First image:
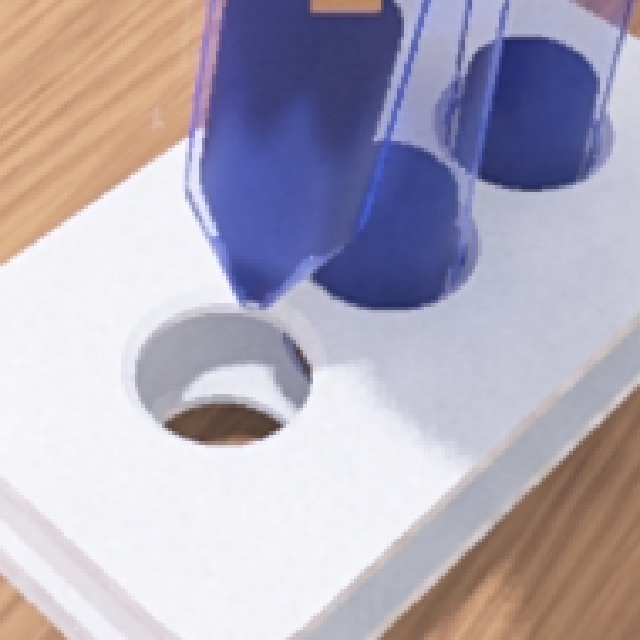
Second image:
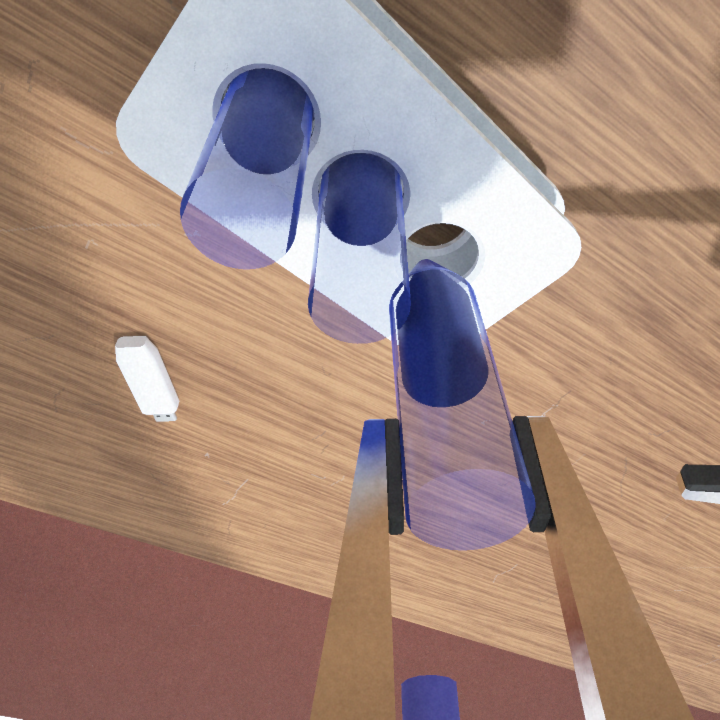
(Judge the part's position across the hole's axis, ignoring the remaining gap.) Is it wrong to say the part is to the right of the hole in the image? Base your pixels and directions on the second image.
Yes

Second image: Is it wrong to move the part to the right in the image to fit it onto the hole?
No

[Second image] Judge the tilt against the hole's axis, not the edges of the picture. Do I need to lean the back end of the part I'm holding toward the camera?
No.

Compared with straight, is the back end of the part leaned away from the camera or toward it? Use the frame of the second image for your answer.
Toward the camera

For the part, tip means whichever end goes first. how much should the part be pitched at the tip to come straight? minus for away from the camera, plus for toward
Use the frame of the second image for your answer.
+6°

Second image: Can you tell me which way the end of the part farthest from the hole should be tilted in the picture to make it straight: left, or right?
Left

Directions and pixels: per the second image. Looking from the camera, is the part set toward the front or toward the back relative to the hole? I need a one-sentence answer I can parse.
It is set toward the front.

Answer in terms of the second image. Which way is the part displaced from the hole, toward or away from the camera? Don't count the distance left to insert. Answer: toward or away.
toward
